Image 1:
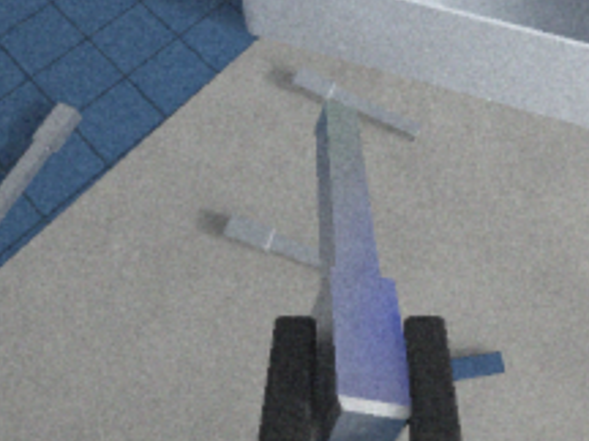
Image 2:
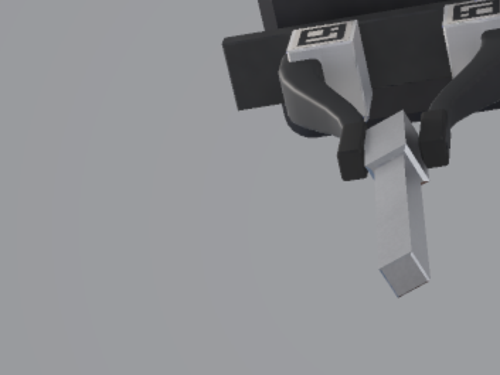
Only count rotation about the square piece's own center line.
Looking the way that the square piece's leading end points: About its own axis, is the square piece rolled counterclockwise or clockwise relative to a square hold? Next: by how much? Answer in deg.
Clockwise, 20 degrees
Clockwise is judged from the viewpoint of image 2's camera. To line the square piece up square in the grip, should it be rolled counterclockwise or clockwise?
Clockwise
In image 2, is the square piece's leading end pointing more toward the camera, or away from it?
Toward
